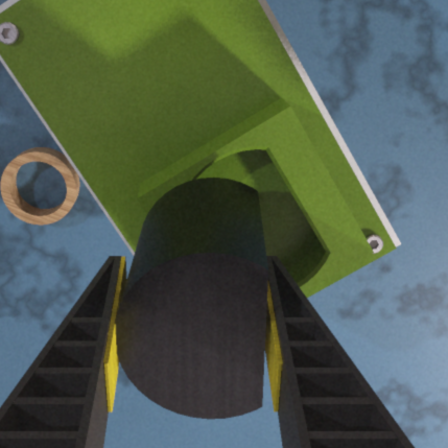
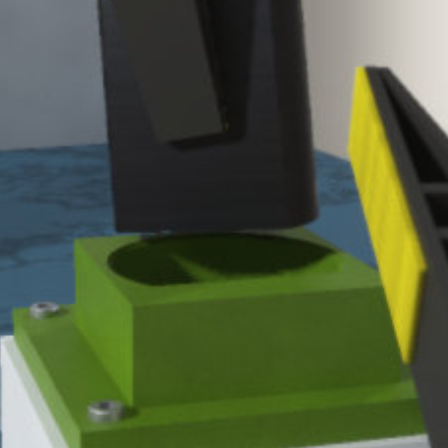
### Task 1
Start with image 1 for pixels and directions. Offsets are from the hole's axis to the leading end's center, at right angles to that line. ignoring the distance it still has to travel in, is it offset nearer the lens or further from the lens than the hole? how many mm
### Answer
further from the lens, 2 mm

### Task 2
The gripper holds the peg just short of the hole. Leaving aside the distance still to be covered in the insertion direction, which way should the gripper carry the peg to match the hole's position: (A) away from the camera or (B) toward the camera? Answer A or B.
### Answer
B

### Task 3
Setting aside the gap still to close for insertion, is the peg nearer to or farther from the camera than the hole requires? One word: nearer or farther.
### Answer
farther

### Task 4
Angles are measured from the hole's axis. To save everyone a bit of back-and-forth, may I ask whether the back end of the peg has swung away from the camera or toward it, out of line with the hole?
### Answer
Away

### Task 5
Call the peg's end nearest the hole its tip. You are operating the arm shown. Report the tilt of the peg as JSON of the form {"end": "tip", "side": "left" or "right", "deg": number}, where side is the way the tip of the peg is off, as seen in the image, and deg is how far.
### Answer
{"end": "tip", "side": "right", "deg": 4.1}

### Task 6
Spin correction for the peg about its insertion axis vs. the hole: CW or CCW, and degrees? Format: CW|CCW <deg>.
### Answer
CCW 31.5

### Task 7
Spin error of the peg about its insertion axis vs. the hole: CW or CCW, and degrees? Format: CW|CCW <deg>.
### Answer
CW 31.5

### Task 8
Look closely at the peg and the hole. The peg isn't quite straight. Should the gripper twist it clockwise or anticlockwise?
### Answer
anticlockwise

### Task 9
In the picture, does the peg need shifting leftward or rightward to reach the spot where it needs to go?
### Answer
It needs shifting rightward.
